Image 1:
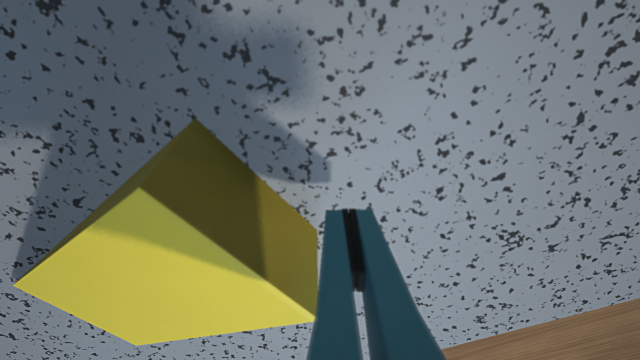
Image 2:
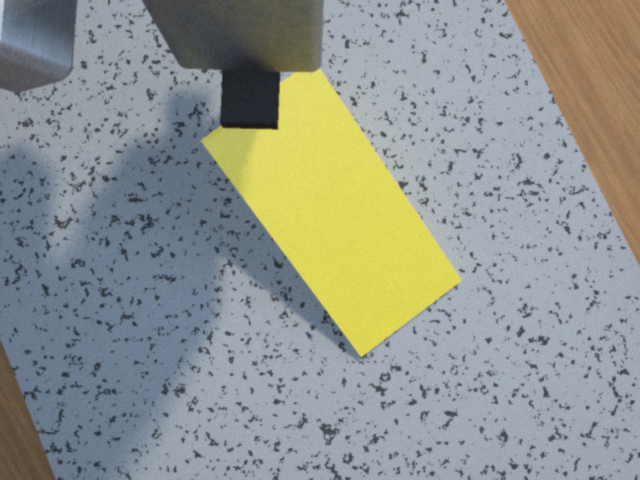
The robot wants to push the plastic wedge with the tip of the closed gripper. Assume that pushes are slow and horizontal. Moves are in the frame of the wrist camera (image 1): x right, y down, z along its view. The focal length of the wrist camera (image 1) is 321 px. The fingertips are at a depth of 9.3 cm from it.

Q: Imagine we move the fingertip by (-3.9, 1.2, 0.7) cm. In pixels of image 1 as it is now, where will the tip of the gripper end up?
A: (222, 253)

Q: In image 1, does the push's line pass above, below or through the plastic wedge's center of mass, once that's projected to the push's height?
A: Through it

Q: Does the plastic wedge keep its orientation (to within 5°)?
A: Yes.
